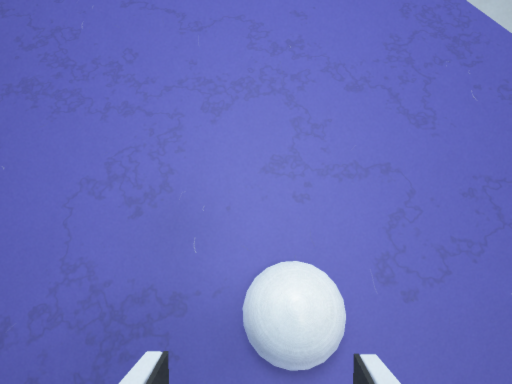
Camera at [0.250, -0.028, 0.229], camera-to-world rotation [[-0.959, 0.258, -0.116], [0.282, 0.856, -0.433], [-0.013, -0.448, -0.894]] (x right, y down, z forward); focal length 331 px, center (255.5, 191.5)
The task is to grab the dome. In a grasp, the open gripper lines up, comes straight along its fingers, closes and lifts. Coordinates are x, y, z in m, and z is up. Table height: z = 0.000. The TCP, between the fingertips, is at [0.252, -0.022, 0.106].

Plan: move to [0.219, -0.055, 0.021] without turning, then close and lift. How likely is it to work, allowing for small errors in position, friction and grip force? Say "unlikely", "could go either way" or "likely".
could go either way
